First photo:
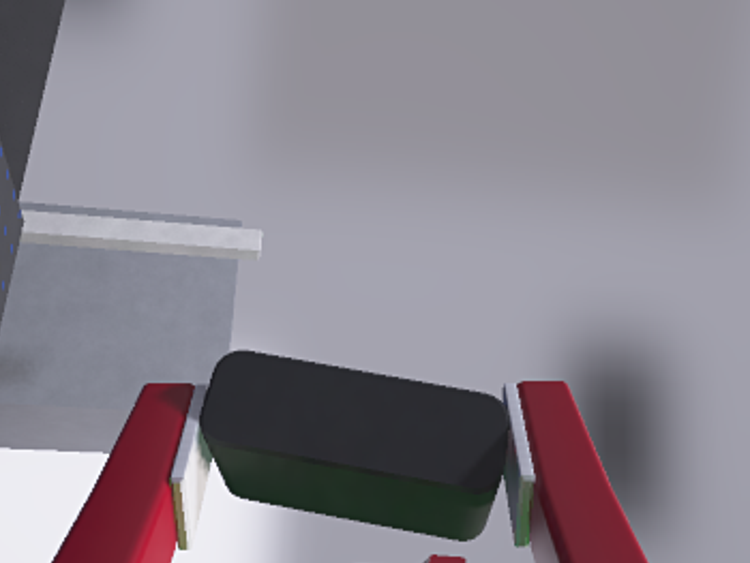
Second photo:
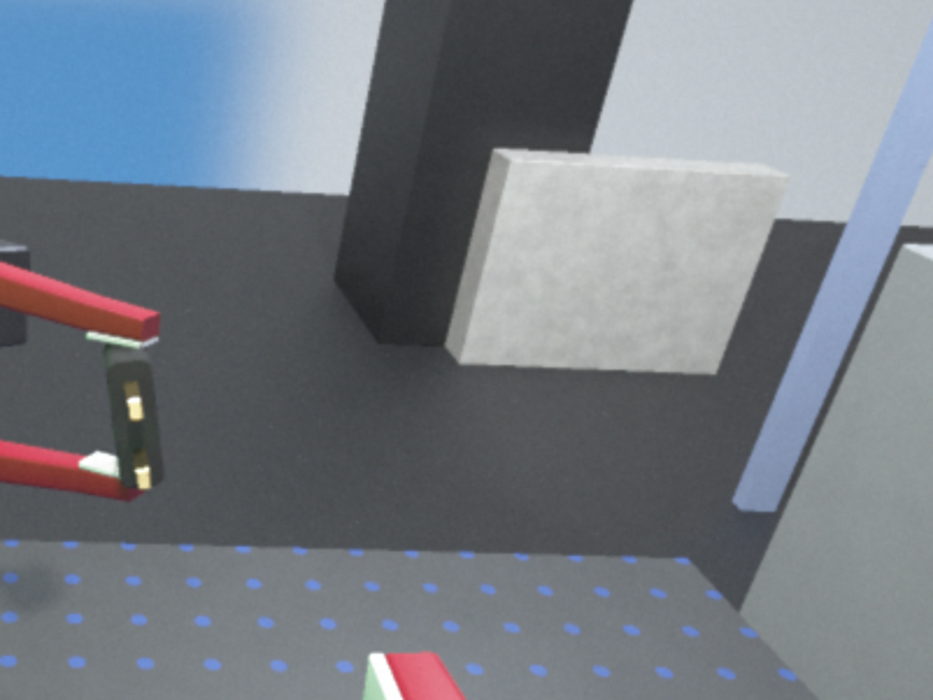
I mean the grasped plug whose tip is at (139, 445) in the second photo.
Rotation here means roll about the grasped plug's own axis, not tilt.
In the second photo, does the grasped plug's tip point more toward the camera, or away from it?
toward

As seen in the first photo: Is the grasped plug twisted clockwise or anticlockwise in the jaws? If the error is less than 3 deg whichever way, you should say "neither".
clockwise

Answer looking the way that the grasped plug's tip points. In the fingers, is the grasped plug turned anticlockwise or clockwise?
clockwise

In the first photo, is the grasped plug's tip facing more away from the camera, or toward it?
away

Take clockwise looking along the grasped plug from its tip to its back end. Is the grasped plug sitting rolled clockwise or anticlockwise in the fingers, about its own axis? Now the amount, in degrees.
11.0 deg anticlockwise
